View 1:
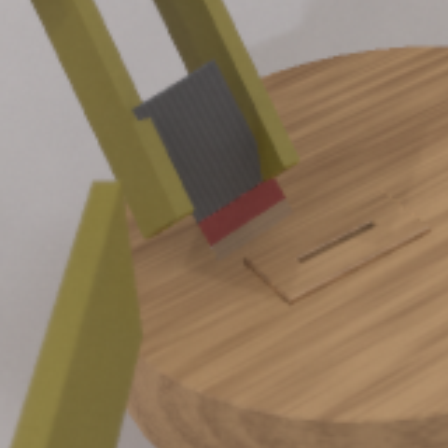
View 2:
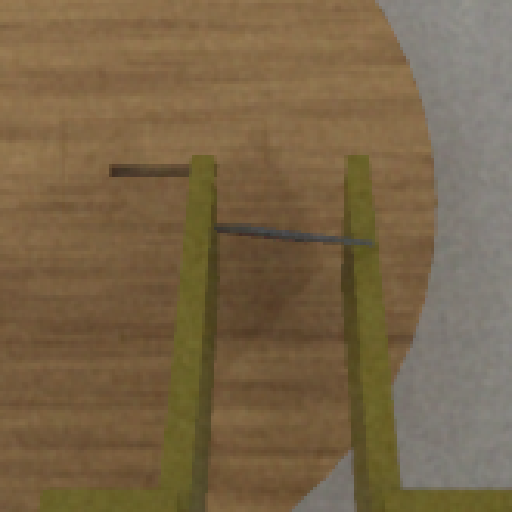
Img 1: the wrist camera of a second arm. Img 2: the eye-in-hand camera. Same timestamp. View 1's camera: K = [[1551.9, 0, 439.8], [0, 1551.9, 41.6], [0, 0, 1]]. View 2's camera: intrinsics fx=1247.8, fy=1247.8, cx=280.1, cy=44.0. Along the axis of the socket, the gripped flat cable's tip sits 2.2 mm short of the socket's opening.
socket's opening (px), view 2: (163, 171)
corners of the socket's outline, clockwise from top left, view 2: (109, 165), (217, 165), (217, 176), (109, 176)
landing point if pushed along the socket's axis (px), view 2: (239, 231)
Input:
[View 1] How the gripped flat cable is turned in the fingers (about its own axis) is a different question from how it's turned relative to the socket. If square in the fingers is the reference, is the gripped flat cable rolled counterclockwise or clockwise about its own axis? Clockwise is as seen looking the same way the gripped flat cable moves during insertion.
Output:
clockwise
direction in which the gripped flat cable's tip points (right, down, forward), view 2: [-0.26, 0.13, 0.96]
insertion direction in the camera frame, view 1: [0.08, 0.86, 0.50]
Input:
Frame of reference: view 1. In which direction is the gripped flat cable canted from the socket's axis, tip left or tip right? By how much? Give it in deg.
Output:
13° right
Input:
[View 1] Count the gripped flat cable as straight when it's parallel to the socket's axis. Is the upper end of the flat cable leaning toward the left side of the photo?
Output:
Yes
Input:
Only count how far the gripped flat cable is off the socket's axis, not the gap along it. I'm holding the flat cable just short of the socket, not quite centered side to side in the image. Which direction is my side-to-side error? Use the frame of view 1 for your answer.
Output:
Leftward.
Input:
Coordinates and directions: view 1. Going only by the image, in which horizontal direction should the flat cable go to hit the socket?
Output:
Rightward
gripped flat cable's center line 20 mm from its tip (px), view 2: (274, 233)
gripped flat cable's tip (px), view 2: (238, 231)
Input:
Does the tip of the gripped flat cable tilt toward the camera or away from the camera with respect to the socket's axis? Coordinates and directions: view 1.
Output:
away
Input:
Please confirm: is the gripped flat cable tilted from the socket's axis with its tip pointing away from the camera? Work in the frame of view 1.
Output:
yes
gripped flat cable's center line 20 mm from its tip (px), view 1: (213, 158)
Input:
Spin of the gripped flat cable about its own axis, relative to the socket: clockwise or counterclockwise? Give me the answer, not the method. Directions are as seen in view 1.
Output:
clockwise
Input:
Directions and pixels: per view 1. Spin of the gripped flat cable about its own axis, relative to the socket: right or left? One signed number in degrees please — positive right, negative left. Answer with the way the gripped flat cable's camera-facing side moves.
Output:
-7
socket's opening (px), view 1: (337, 241)
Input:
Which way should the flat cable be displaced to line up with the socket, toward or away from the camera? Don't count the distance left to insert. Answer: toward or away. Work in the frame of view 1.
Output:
toward
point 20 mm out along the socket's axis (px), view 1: (324, 149)
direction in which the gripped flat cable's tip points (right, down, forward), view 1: [0.28, 0.73, 0.62]
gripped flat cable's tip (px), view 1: (255, 235)
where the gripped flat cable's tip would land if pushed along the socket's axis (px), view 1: (257, 245)
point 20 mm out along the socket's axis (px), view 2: (149, 167)
